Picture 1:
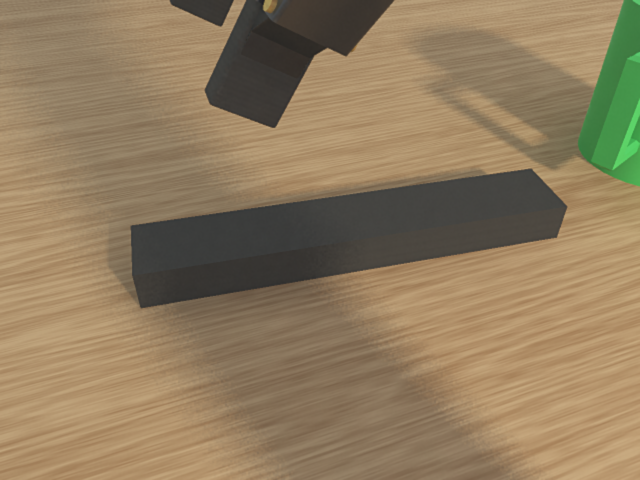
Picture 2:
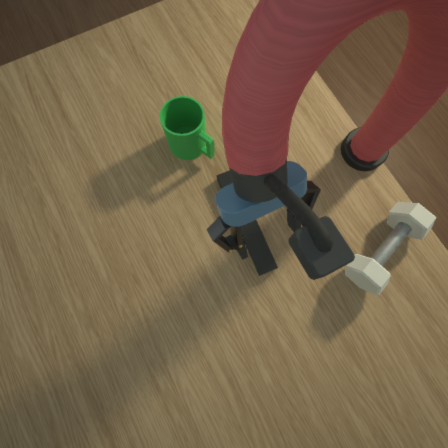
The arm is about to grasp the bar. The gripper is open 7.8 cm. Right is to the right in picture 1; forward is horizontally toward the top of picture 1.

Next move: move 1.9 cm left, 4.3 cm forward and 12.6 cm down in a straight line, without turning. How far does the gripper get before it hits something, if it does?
About 8.5 cm
